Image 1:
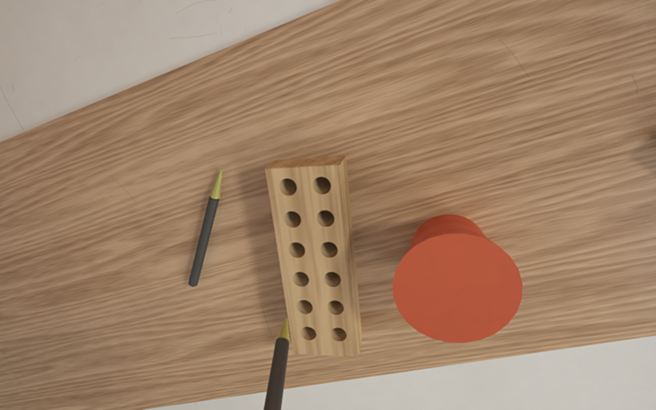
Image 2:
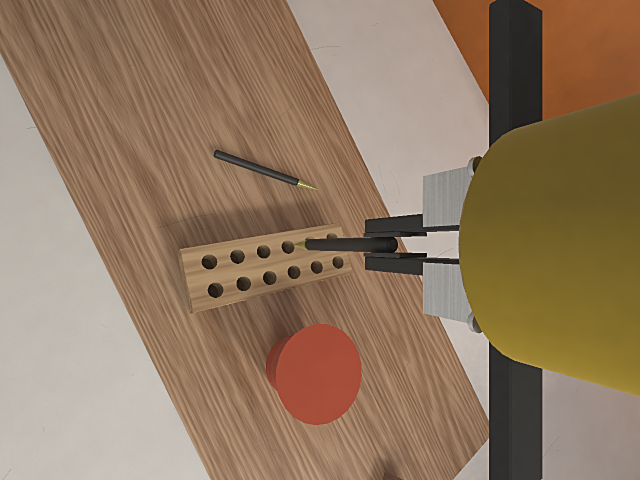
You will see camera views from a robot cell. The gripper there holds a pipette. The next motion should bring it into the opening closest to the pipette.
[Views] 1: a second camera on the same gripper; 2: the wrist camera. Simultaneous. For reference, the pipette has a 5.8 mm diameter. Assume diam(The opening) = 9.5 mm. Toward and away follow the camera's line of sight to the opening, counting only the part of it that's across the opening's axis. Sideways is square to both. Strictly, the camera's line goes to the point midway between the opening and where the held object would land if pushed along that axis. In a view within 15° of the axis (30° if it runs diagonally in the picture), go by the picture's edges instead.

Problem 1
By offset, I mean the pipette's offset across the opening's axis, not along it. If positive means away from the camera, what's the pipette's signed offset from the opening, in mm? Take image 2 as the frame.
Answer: +2 mm
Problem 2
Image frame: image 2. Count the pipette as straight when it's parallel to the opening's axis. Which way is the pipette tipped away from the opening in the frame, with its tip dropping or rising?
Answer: rising
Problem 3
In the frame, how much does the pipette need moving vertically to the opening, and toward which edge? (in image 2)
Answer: 5 mm, toward the top edge
